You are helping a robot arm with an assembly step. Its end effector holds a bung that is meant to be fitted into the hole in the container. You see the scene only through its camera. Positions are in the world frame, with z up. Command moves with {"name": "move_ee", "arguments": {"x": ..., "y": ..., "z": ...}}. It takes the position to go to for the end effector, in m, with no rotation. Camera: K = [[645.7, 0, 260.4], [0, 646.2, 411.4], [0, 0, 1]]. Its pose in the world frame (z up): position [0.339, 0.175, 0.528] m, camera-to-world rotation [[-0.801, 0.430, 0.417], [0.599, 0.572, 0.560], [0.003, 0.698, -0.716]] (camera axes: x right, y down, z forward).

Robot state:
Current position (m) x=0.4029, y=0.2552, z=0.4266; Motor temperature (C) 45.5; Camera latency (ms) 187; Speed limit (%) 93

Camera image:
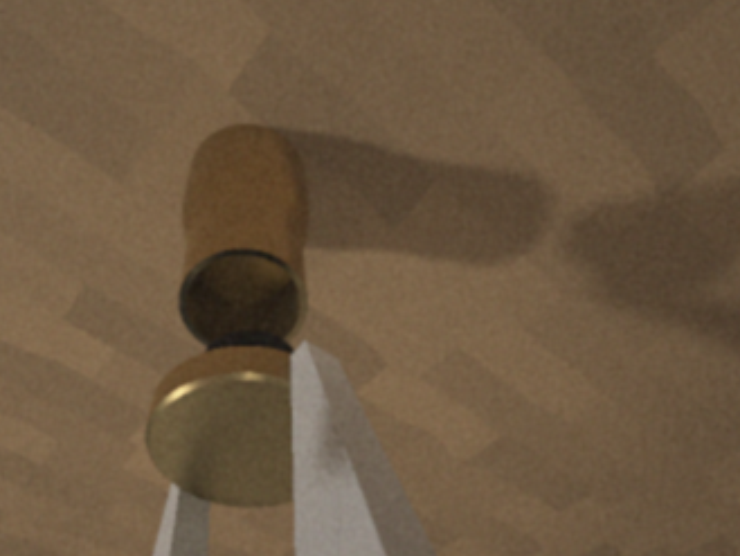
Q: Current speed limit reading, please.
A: 93%
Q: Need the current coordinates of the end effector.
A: x=0.4029, y=0.2552, z=0.4266
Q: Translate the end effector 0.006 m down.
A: {"name": "move_ee", "arguments": {"x": 0.4029, "y": 0.2552, "z": 0.4206}}
